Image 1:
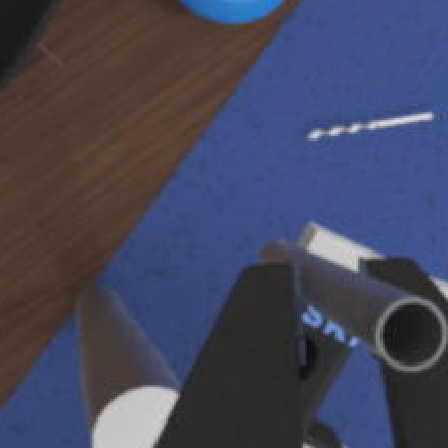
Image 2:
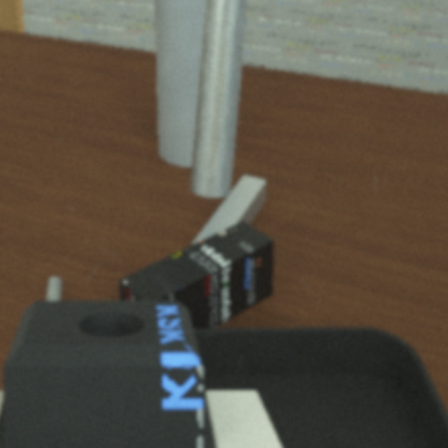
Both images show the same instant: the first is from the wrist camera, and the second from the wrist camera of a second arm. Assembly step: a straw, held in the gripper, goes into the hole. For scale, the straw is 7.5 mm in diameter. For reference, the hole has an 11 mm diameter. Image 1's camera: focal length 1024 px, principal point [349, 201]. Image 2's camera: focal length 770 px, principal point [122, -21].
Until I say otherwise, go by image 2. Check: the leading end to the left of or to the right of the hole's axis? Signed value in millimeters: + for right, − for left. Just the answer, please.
17
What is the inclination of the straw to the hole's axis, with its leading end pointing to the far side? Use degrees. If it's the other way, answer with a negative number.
7
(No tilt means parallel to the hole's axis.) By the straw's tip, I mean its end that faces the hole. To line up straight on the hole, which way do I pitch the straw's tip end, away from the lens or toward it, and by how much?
Toward the lens, 7°
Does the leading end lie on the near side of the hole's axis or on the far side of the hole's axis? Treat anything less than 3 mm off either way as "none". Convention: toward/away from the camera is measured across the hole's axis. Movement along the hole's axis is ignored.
Far side
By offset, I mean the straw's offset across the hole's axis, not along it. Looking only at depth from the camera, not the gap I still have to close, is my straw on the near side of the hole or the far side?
It's on the far side.
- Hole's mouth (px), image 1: [292, 357]
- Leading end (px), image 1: [278, 259]
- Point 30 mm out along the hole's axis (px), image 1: [293, 389]
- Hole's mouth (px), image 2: [111, 324]
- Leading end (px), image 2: [210, 190]
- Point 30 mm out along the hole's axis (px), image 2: [111, 140]
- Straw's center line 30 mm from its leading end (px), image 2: [224, 29]
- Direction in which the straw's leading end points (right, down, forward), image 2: [-0.08, 1.00, 0.05]
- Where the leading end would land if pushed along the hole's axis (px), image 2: [211, 297]
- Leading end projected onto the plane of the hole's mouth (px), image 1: [278, 251]
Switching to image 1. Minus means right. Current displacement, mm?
3 mm
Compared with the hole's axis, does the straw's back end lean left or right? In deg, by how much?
Right, 9°
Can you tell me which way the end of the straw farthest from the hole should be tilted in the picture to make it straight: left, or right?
Left
